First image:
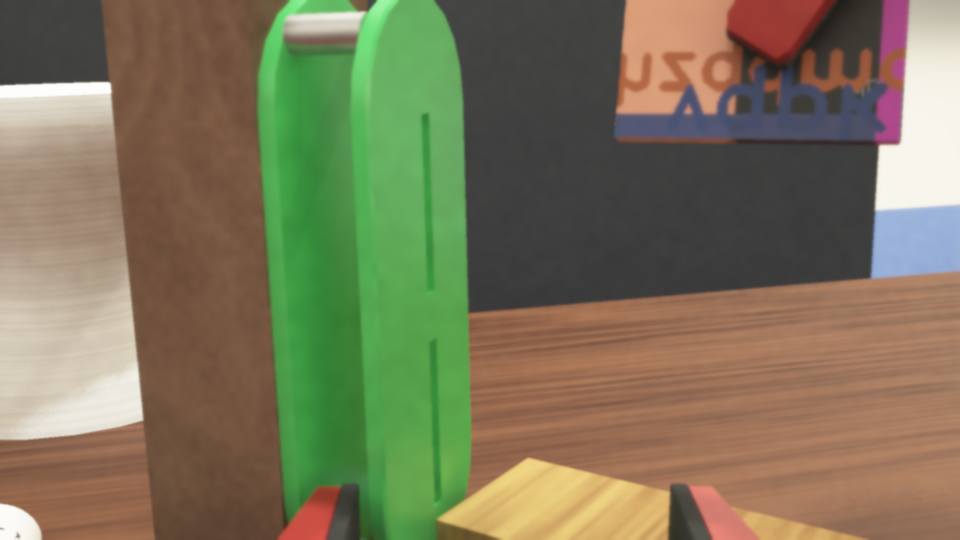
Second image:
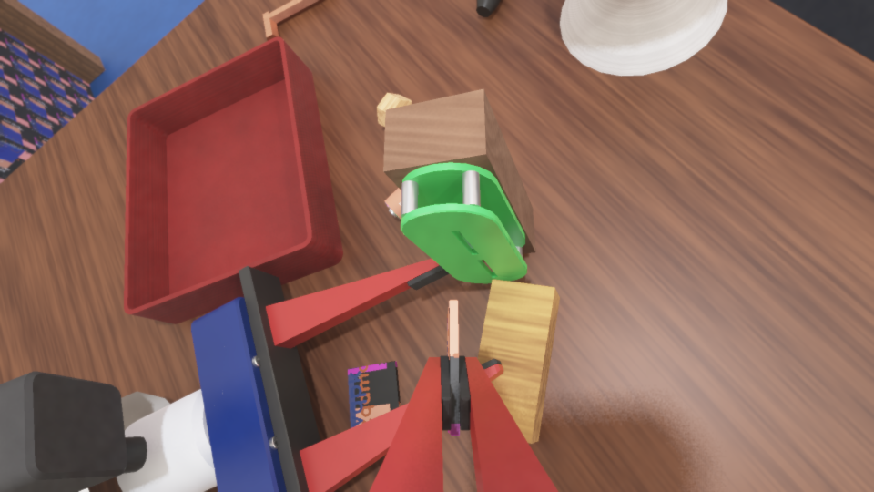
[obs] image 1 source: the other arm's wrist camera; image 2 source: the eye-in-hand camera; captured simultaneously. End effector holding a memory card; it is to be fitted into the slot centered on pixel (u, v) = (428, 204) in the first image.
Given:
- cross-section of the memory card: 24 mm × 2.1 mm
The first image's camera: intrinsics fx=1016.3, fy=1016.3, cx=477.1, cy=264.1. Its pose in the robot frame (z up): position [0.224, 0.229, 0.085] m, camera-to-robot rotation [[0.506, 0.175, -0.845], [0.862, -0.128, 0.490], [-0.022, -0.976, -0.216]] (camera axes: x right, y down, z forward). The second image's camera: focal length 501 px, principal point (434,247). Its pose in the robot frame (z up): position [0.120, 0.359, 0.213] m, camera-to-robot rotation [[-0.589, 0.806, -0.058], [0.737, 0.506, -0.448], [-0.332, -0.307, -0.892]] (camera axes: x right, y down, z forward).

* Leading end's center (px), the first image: (624,43)
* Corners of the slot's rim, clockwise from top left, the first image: (421,114), (429,112), (434,290), (427,294)
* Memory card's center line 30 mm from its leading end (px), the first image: (887,38)
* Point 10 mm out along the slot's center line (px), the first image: (498,207)
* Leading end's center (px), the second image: (452,309)
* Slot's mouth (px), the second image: (465,243)
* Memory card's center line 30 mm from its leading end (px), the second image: (453,425)
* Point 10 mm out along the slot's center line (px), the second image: (466,272)
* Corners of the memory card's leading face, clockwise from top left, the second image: (449,299), (457,299), (454,318), (447,318)
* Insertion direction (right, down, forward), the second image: [0.00, -0.95, 0.33]
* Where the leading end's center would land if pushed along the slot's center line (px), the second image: (450,220)
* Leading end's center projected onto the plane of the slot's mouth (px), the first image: (427,47)
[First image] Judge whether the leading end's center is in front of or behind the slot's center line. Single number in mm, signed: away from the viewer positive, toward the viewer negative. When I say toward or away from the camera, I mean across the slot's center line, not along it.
0
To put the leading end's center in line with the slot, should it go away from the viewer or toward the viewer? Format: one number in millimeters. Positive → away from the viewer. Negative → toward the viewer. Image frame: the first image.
0
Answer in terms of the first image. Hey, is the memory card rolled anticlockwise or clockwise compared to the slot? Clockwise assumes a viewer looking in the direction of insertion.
Clockwise
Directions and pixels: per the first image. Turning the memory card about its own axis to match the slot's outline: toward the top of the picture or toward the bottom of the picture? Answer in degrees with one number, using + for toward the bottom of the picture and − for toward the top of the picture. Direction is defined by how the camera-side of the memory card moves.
19
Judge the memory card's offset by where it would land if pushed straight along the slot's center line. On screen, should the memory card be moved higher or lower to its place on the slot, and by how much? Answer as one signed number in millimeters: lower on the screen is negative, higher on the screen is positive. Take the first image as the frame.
-21 mm
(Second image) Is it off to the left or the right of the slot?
left
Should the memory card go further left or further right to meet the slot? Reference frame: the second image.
right
